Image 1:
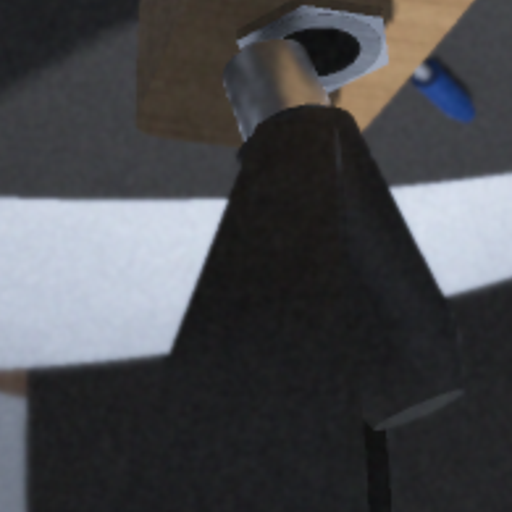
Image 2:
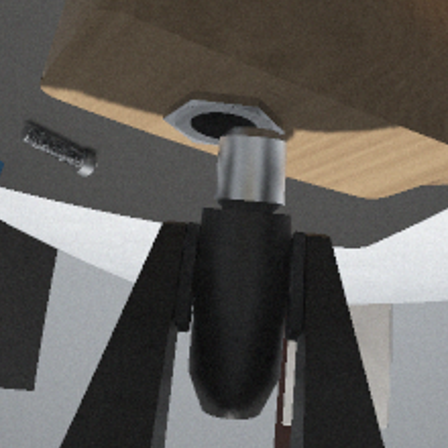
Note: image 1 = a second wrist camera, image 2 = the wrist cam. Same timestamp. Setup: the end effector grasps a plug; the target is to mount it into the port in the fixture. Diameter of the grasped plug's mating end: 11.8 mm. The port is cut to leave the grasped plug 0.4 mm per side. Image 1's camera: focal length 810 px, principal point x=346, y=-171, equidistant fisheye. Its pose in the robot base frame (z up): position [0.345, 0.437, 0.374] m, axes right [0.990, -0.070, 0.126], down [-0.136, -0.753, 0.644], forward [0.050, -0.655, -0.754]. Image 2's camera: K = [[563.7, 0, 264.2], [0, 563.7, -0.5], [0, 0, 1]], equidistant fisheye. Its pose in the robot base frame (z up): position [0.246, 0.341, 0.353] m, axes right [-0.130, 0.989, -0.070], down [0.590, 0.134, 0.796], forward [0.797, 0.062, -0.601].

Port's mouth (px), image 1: x=315, y=53
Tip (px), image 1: x=261, y=58
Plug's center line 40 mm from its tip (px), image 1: x=382, y=333
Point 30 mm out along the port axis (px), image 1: x=342, y=256
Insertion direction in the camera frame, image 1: [-0.13, -0.64, 0.75]
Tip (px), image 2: x=254, y=131
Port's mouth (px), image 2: x=223, y=126
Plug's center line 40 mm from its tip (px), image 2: x=235, y=359
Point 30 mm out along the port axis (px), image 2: x=205, y=286
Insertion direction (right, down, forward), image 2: [0.07, -0.80, 0.60]
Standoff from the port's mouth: 3.2 mm
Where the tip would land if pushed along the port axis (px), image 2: x=256, y=114
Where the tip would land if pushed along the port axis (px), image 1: x=259, y=38

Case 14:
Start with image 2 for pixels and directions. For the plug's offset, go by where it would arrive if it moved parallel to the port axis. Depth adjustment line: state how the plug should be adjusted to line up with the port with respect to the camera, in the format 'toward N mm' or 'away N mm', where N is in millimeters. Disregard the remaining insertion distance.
away 6.7 mm

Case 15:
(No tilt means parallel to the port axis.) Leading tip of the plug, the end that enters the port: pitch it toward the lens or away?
Away

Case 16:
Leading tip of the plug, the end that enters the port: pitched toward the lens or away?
Toward the lens

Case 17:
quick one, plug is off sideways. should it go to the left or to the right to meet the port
to the left

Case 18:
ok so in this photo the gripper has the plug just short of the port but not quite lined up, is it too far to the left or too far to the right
too far to the right

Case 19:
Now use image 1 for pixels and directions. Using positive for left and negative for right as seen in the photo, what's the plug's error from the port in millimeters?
+7.4 mm

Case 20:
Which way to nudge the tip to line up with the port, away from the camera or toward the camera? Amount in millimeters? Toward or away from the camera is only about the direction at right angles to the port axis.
Away, 4.8 mm
